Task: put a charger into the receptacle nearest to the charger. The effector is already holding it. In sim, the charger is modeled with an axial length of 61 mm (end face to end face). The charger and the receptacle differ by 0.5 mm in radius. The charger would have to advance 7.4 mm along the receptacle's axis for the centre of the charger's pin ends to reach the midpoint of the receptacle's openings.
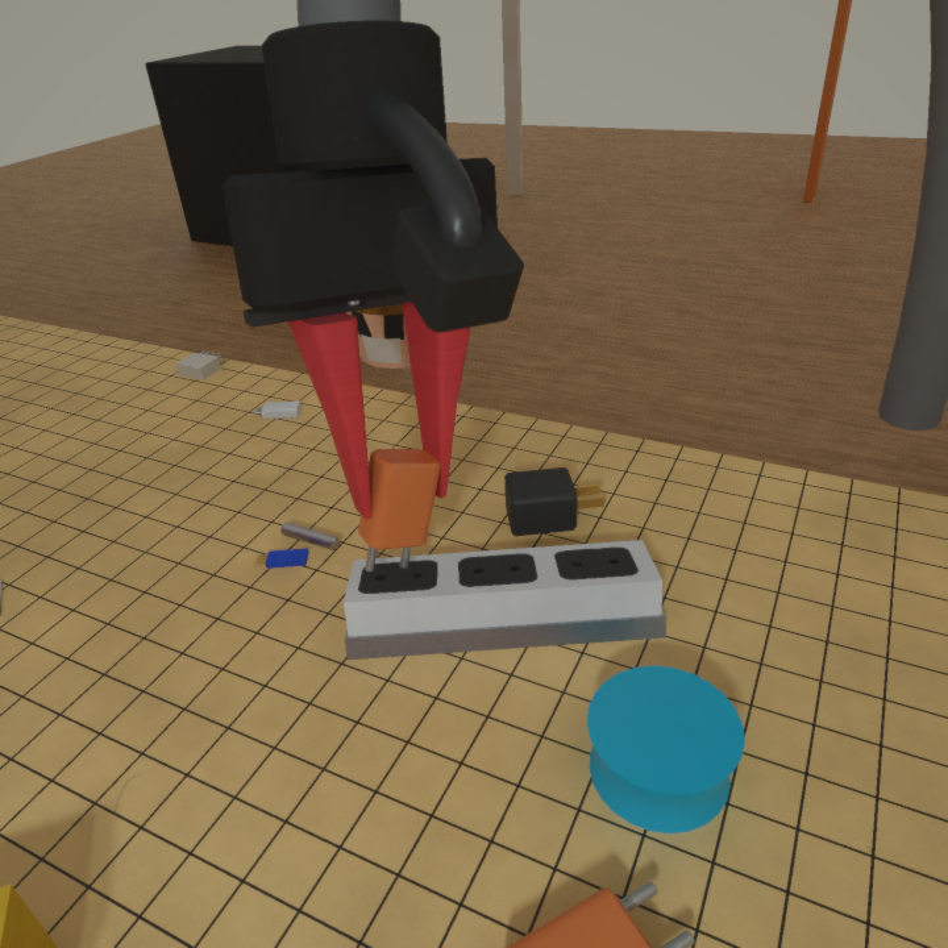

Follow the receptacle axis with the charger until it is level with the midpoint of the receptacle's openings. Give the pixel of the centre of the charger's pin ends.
[388, 581]
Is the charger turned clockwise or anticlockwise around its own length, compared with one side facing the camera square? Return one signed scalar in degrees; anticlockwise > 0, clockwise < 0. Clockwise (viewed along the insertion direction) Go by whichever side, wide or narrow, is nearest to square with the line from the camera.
29
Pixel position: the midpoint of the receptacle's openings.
[398, 576]
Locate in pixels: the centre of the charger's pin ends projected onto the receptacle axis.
[397, 563]
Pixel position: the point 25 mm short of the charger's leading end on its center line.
[394, 524]
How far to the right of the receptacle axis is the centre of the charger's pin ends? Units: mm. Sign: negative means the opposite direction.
-6
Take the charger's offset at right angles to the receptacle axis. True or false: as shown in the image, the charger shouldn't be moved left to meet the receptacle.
True
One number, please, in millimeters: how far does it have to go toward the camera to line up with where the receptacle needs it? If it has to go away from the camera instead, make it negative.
-4 mm
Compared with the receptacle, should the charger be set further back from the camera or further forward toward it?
Further back
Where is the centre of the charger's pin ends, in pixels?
[386, 568]
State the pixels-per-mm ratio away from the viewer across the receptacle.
0.9
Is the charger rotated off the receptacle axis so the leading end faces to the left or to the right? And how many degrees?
15° left
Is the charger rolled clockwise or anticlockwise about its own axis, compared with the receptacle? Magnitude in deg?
28° anticlockwise
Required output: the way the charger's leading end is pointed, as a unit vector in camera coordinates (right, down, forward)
[-0.19, 0.92, 0.35]
